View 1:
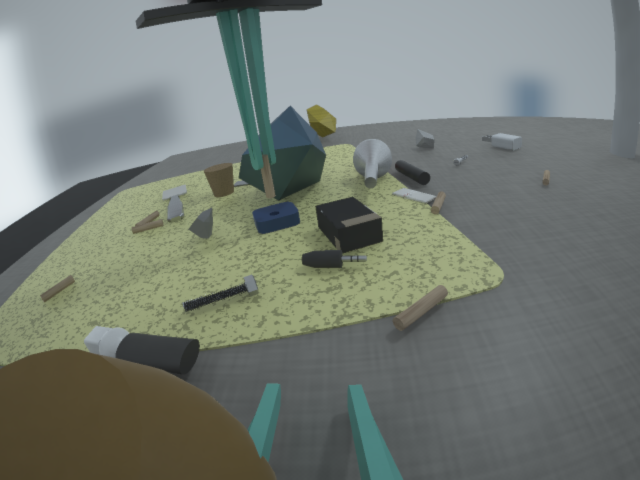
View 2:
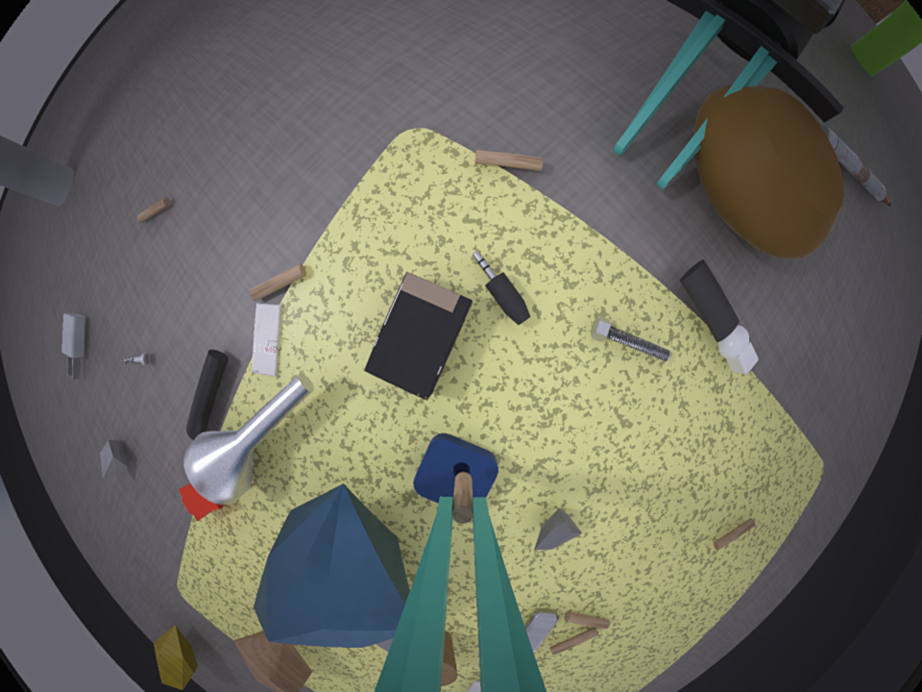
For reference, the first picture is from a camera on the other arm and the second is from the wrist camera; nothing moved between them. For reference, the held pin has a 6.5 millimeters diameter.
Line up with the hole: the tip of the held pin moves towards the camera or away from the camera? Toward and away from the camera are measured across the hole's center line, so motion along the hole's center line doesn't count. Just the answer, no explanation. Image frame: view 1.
away
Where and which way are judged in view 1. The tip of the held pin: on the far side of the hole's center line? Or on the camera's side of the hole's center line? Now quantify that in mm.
camera's side, 2.3 mm
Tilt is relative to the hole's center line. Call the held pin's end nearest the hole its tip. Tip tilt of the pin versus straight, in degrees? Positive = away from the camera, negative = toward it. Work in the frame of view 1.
+3°
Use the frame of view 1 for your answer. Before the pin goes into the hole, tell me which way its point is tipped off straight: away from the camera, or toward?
Away
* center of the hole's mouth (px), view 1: (274, 213)
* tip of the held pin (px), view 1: (270, 196)
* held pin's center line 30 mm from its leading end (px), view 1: (263, 156)
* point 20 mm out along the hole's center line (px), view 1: (269, 187)
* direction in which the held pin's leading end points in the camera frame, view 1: [0.12, 0.86, 0.50]
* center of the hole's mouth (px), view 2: (461, 470)
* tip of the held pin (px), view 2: (463, 479)
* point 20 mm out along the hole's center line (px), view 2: (459, 490)
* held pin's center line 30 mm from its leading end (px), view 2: (462, 513)
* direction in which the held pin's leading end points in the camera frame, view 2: [-0.01, 0.00, 1.00]
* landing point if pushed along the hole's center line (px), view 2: (464, 466)
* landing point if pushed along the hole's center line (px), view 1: (274, 214)
